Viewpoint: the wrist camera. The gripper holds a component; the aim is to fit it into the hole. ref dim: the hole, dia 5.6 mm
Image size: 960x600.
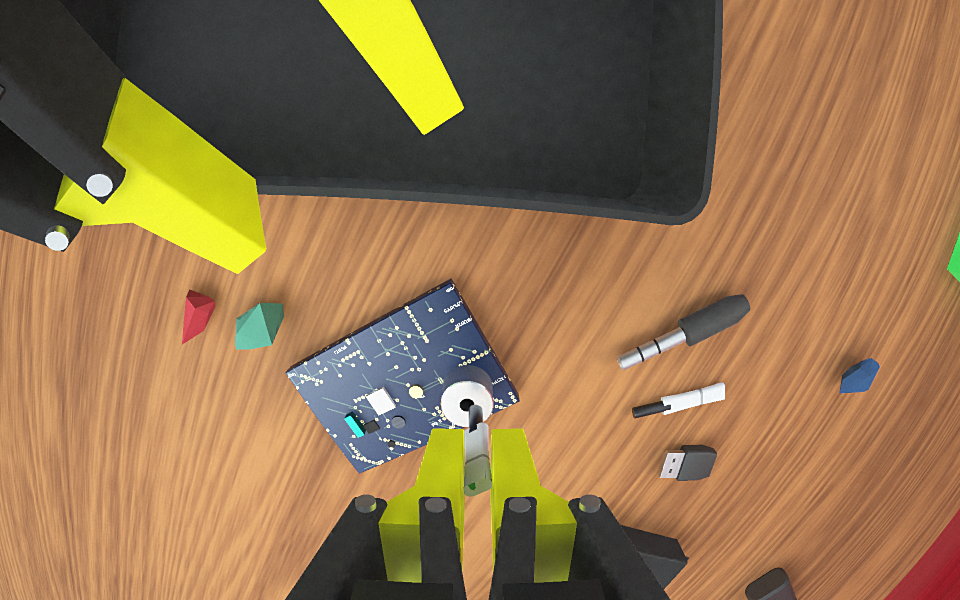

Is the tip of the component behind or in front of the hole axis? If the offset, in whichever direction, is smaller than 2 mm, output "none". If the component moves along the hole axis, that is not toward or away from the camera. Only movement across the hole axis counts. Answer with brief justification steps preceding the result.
Tip at (475, 410), hole at (467, 405)
Gap along the axis ≈ 9.6 mm
Pushed straight in, it lands at (475, 397)
Its miss has a component of 7.6 px toward the viewer
Scale that way ≈ 2.41 px/mm
Offset = 7.6 / 2.41 = 3.2 mm
Answer: In front
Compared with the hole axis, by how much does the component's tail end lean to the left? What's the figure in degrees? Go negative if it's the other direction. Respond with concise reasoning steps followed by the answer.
Tip at (475, 410)
30 mm back along its center line: (477, 460)
If it were straight, that would be at (475, 460)
The difference has a component of 1.8 px to the right
At about 3.45 px/mm, that's 1.8 / 3.45 = 0.5 mm
Its tail end leans asin(0.5 / 30) = 1° that way, so its tip points to the left
Answer: -1
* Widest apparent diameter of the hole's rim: 15 px
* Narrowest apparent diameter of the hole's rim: 13 px
